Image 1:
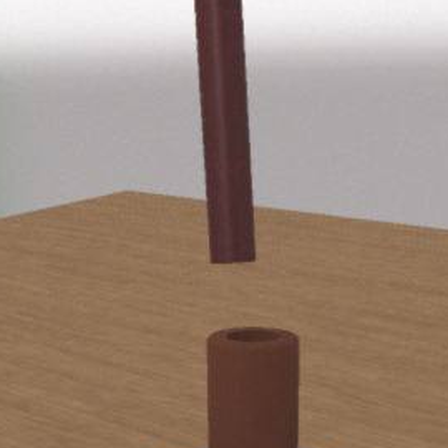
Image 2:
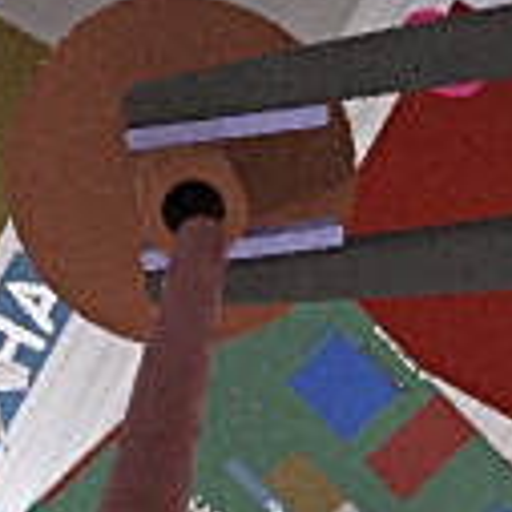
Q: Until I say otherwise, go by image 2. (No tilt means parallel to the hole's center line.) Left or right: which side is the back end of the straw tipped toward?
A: Left

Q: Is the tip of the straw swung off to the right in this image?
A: Yes.

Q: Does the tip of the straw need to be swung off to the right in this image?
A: No.

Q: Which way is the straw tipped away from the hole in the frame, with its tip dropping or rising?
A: rising

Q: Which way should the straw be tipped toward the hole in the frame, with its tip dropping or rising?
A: dropping

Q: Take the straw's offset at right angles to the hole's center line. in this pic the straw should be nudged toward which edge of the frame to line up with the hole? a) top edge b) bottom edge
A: a
